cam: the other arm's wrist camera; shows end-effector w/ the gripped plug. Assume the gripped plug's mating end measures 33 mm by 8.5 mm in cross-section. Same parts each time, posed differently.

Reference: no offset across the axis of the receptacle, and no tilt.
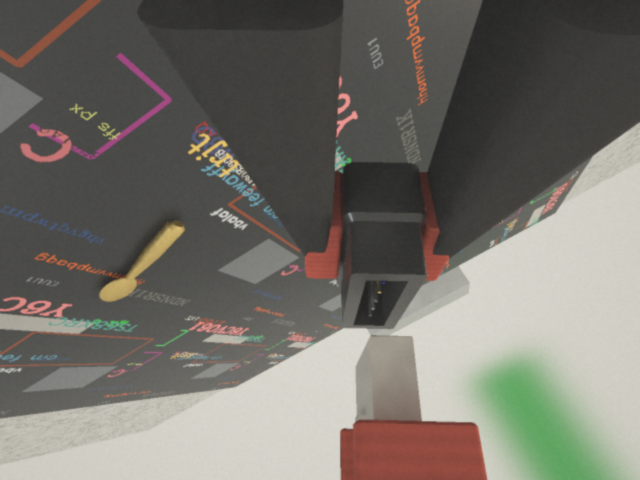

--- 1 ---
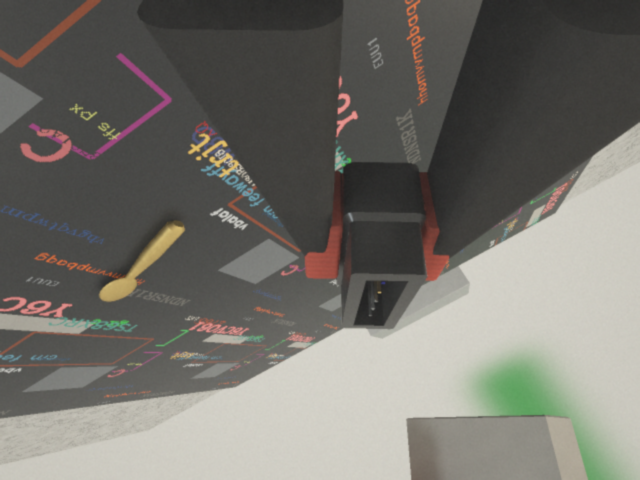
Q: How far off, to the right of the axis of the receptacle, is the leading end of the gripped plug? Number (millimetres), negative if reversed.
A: +19.5
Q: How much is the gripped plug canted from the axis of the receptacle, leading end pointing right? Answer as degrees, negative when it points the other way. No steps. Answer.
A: 0
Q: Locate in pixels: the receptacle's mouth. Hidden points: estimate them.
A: (376, 306)
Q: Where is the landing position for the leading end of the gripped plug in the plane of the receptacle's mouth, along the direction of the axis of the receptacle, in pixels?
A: (456, 305)
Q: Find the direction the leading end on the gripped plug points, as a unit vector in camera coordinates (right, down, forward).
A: [0.03, -0.87, 0.48]

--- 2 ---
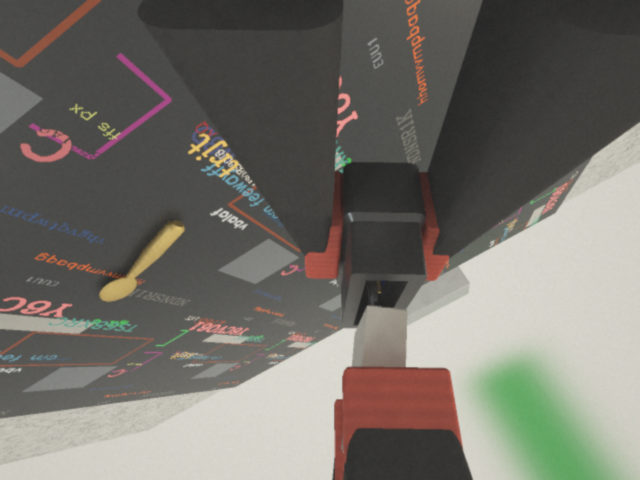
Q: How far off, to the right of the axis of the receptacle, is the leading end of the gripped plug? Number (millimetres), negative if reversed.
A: -0.2
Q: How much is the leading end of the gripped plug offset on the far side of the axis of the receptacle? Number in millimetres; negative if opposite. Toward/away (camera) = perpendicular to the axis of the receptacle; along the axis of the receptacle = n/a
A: +2.1
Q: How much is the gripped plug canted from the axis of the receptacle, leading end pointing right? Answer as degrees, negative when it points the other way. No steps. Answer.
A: +7
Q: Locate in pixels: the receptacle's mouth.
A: (376, 306)
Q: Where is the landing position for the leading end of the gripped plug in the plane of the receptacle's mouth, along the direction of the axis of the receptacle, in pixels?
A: (375, 309)
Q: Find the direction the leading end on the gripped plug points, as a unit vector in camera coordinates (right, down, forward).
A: [0.13, -0.90, 0.42]

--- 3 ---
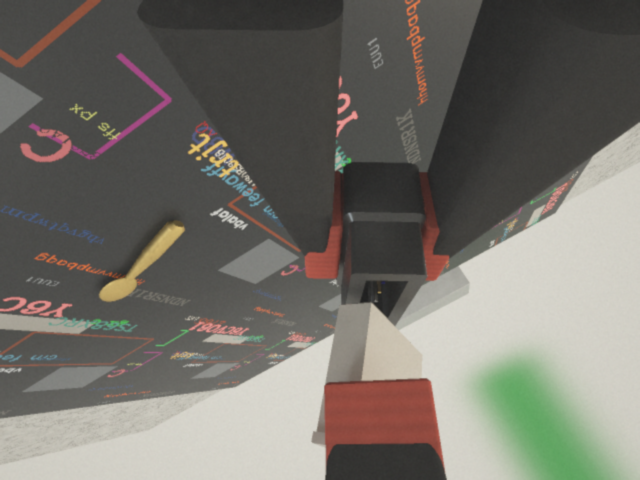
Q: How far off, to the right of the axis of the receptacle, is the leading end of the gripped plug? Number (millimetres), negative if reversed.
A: +1.7
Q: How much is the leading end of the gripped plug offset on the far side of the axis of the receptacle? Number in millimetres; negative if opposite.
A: +6.0
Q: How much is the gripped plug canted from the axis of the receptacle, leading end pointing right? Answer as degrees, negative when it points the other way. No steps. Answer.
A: +9
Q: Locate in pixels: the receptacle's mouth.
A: (376, 306)
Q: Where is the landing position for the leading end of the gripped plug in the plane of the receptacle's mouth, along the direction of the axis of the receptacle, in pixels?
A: (383, 314)
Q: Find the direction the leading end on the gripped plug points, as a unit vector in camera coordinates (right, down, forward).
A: [0.20, -0.81, 0.55]

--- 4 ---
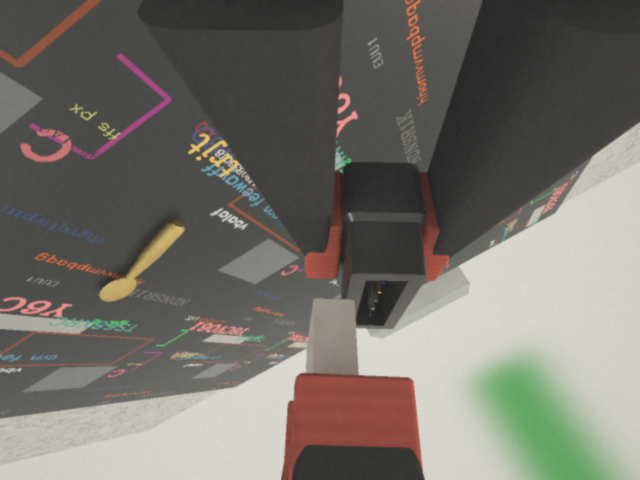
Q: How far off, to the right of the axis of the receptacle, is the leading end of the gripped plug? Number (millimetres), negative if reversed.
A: -12.5
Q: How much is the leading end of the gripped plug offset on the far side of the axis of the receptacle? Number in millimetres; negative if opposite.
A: -1.4
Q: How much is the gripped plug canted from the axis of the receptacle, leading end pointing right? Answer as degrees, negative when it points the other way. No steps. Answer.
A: -2
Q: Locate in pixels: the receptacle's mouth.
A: (376, 306)
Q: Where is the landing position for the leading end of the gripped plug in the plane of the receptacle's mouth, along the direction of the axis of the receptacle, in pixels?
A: (327, 305)
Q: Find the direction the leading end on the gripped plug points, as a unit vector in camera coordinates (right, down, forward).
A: [0.00, -0.82, 0.57]

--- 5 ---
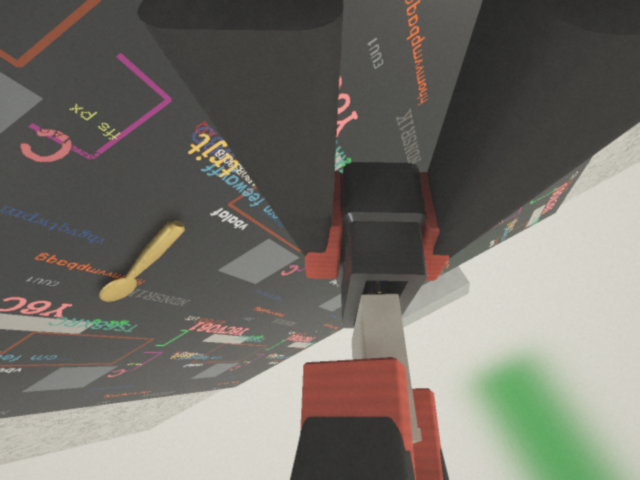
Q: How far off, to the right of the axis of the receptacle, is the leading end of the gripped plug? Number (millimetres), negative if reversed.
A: -1.5
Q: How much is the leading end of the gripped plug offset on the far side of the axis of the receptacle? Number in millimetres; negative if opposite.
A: +6.4
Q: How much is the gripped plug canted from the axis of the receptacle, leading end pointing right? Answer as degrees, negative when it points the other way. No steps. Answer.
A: -2
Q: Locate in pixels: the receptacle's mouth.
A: (376, 306)
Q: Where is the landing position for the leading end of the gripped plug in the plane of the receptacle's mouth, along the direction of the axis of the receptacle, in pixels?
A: (371, 314)
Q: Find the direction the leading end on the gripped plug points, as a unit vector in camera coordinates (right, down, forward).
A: [-0.01, -0.83, 0.56]

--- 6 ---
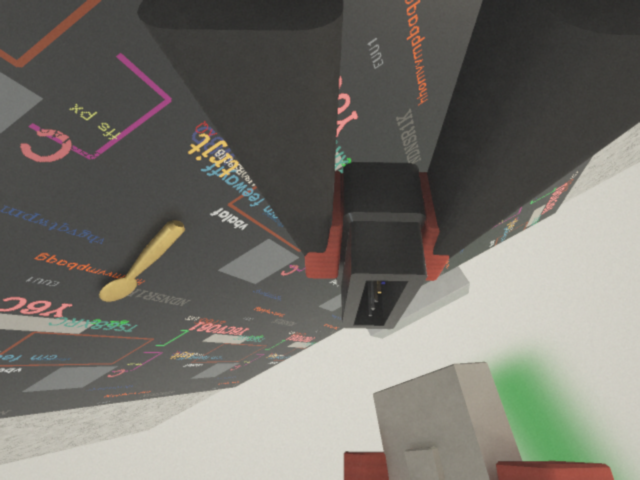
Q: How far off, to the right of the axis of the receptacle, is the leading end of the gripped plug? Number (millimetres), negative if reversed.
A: +9.3
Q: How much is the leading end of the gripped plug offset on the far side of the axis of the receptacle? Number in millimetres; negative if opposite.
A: +3.1
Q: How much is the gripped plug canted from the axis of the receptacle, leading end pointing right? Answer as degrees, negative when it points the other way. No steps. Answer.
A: -9
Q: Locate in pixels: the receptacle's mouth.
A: (376, 306)
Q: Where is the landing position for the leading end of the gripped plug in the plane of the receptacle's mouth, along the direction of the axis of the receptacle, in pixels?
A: (413, 309)
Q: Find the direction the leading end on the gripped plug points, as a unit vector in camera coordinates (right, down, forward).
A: [-0.13, -0.85, 0.50]
